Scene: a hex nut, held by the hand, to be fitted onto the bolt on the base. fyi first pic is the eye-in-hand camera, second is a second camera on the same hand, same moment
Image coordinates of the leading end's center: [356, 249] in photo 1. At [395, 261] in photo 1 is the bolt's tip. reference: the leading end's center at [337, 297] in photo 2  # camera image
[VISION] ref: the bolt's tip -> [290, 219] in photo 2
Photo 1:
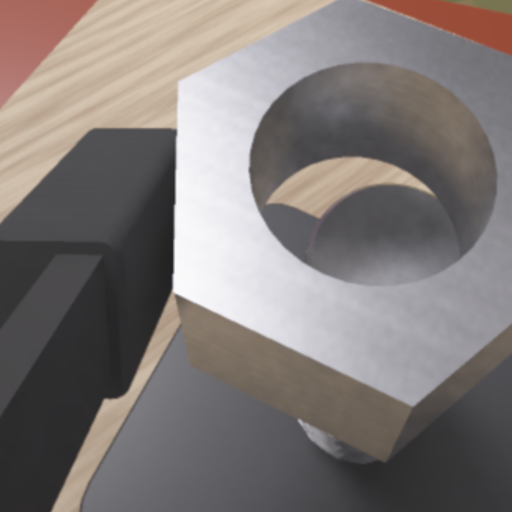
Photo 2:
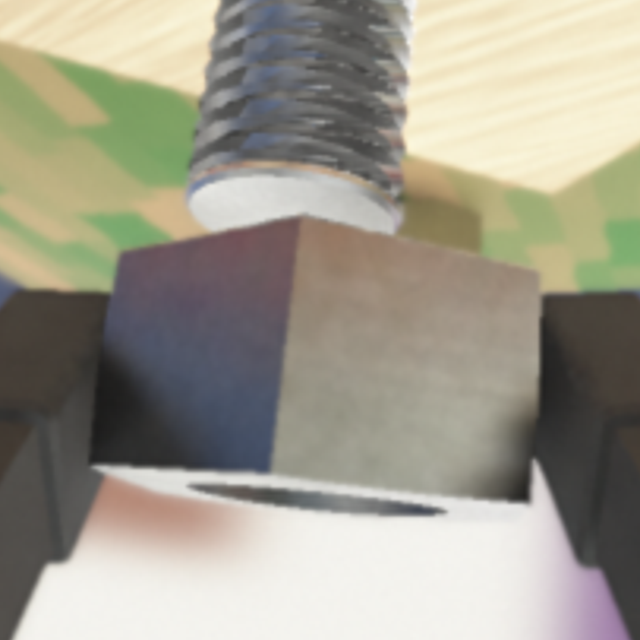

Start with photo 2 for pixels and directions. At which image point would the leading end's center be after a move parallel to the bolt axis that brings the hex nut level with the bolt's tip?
[345, 215]

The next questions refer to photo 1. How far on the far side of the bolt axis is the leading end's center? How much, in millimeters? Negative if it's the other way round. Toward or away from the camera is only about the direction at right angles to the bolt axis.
-3.2

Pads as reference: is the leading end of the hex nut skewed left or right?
left

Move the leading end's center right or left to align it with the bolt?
right

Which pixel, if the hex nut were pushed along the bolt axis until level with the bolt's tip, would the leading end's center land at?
[350, 279]

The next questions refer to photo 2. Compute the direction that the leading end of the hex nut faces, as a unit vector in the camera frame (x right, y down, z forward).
[0.11, -0.88, 0.45]

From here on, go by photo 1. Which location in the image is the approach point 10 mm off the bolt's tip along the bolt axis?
[408, 219]

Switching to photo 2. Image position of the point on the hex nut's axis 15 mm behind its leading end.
[319, 477]

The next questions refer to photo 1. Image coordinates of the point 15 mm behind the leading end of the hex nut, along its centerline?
[371, 174]

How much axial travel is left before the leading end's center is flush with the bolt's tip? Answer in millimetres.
7.3 mm

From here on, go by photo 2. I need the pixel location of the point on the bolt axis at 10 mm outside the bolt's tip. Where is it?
[277, 329]

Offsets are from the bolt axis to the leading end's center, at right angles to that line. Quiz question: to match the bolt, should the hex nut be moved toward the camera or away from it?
Away from it

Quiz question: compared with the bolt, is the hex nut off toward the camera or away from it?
Toward it
